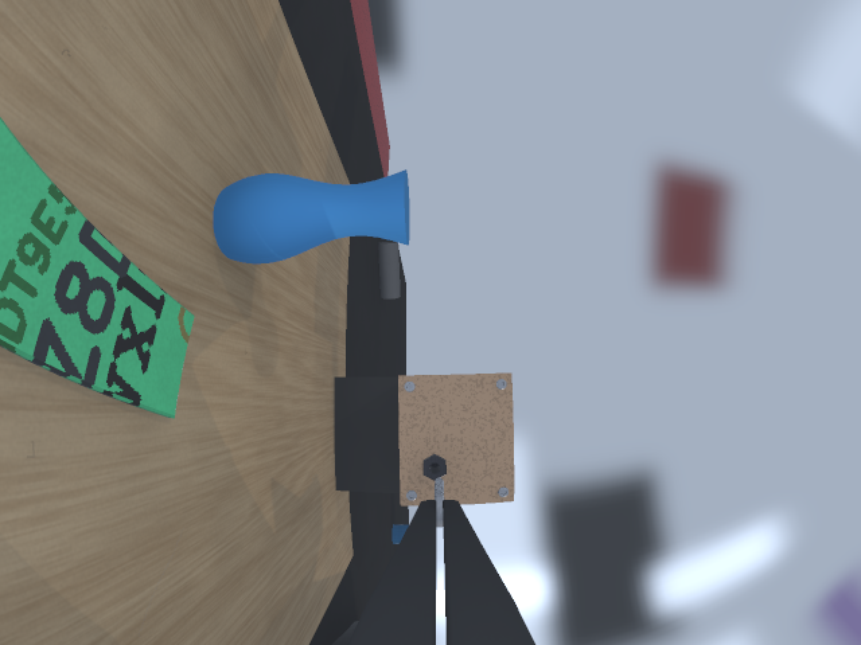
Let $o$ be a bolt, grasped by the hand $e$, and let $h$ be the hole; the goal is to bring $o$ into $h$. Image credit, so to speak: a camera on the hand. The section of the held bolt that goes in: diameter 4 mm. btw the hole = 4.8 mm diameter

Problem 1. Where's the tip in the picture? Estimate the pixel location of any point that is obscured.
(439, 481)
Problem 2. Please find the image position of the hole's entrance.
(434, 468)
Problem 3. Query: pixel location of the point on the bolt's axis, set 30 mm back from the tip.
(439, 515)
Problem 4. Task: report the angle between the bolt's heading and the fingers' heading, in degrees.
0 degrees
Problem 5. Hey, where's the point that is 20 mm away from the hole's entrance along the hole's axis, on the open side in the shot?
(434, 477)
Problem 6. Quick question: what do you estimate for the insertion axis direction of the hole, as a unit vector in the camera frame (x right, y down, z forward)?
[0.01, 0.23, 0.97]
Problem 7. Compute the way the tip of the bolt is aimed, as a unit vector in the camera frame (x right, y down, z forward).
[0.02, -0.02, 1.00]
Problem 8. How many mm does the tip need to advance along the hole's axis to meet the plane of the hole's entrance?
Unclear when looking along the axis: probably 0 to 16 mm. A side view would help.
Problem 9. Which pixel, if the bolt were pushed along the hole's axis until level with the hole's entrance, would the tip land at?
(439, 479)
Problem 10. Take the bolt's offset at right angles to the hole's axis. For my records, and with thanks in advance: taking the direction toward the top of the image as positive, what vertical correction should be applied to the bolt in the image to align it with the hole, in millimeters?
+6 mm
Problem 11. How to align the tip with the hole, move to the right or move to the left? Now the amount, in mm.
Left, 2 mm
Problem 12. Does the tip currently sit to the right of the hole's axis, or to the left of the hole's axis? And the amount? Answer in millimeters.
Right, 2 mm
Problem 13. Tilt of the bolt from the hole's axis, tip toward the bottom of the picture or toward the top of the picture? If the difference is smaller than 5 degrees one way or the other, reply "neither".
Up
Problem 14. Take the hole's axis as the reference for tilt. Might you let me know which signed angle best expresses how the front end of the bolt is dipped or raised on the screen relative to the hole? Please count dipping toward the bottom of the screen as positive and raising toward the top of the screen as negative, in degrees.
-14°
